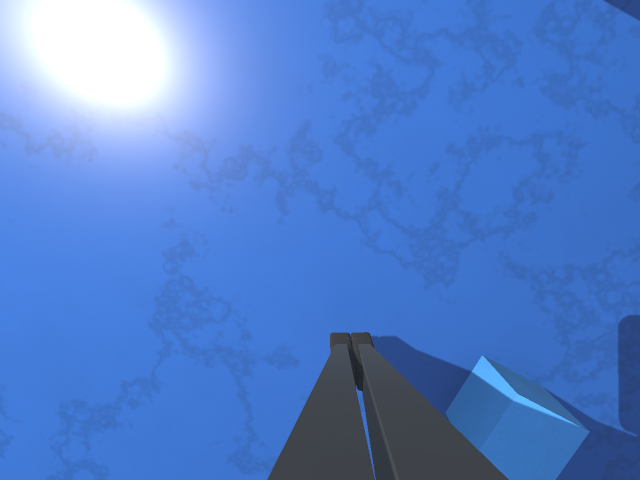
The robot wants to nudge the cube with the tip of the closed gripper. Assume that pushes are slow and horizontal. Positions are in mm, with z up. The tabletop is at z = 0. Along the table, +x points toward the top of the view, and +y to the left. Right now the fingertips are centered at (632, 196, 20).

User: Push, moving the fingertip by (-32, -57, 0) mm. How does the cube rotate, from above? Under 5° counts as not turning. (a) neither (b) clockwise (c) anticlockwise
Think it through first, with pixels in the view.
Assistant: The push goes from (350, 341) to (496, 418).
In the view, it goes mostly right.
The center of mass is at (510, 421). Projected to the push's height, it's at (515, 428).
The push's line passes through the center of mass.
Pushing right, through the center of mass, slides it with almost no turn.
Answer: a

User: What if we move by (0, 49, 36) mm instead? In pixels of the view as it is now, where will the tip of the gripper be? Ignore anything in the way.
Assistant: (188, 393)

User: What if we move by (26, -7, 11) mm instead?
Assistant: (373, 282)
